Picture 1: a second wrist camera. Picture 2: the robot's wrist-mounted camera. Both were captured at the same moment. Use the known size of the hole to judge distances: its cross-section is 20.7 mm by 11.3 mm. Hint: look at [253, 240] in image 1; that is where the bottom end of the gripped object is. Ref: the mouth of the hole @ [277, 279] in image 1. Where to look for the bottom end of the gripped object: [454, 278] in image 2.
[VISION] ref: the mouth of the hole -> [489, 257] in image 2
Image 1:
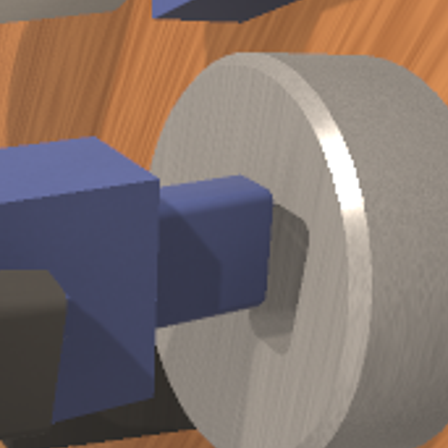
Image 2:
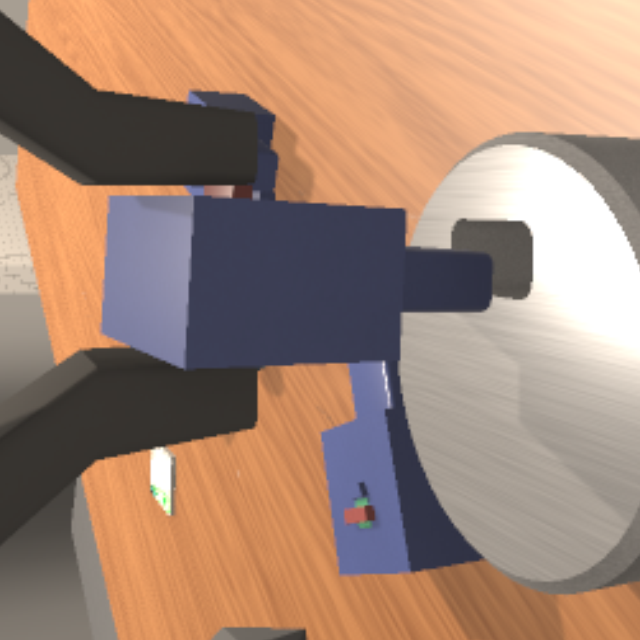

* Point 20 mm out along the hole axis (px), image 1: [151, 288]
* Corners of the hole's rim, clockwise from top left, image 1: [268, 197], [312, 225], [287, 362], [246, 326]
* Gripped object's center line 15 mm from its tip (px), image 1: [160, 257]
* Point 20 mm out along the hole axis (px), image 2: [370, 258]
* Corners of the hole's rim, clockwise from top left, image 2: [451, 218], [533, 221], [532, 302], [450, 289]
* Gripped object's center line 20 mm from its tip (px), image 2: [343, 275]
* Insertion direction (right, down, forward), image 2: [0.91, 0.02, 0.42]
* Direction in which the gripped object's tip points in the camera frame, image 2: [0.86, 0.06, 0.51]
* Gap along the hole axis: 2.9 mm
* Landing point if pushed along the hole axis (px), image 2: [470, 277]
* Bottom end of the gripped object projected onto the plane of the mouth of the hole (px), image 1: [270, 239]
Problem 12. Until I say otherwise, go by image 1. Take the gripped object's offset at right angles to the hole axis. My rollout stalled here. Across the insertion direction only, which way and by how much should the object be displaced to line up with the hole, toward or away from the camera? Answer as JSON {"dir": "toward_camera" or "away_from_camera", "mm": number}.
{"dir": "toward_camera", "mm": 1.1}
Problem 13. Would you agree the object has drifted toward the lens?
No
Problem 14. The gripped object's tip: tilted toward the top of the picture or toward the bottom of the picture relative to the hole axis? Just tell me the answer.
Up
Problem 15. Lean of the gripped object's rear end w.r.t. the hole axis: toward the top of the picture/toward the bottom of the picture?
Down
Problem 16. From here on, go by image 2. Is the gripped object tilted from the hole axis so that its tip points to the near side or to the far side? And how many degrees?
Far side, 6°
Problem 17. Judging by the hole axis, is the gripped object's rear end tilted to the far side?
No
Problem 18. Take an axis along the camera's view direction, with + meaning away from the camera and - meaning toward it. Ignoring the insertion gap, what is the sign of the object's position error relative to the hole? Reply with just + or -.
+
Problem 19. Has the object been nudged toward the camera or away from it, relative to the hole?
Away from it
